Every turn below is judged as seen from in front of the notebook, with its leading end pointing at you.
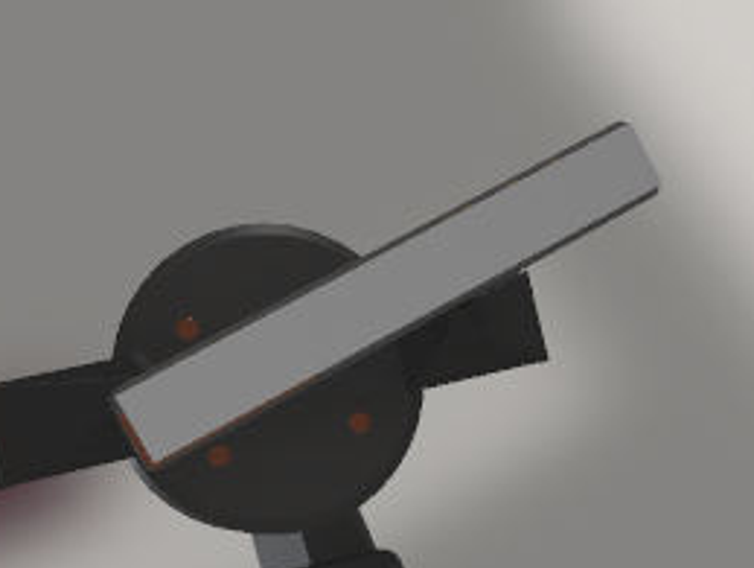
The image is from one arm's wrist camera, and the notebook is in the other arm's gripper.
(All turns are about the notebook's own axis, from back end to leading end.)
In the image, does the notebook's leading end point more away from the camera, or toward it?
toward
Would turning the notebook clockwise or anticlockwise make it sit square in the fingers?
clockwise
